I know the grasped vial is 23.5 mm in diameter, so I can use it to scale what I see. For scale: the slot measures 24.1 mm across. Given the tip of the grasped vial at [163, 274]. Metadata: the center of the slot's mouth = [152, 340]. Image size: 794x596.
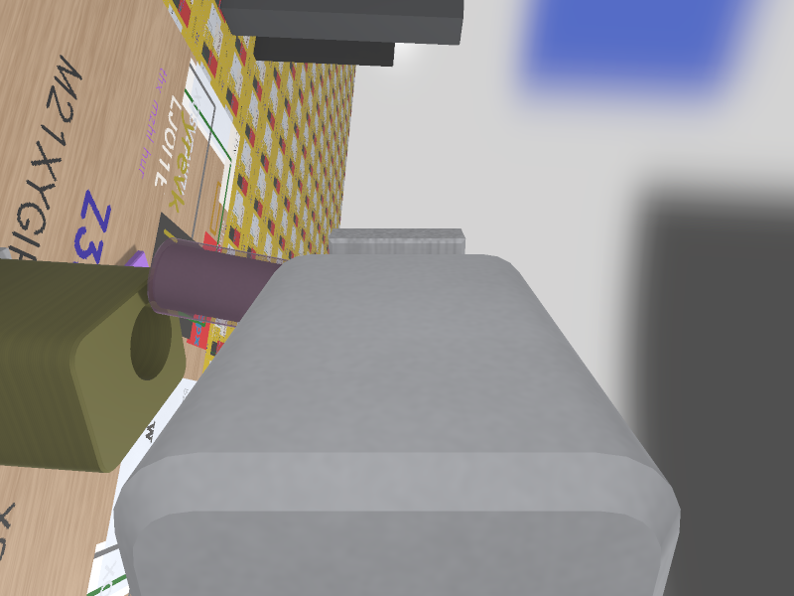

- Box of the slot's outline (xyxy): [130, 300, 171, 380]
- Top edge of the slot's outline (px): [155, 300]
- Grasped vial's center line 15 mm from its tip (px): [212, 284]
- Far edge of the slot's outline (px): [171, 339]
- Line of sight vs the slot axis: 63°
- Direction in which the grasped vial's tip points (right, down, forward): [-0.98, -0.19, -0.06]
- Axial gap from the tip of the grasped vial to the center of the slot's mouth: 1.8 mm
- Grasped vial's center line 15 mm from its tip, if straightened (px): [212, 277]
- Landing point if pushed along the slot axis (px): [157, 274]
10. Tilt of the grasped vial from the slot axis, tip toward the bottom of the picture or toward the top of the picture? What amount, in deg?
7° up
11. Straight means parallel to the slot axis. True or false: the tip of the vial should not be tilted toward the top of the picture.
True
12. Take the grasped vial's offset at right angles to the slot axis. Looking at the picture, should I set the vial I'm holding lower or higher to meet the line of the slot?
lower
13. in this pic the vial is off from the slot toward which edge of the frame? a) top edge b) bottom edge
a
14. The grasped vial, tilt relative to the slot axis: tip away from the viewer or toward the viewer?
Toward
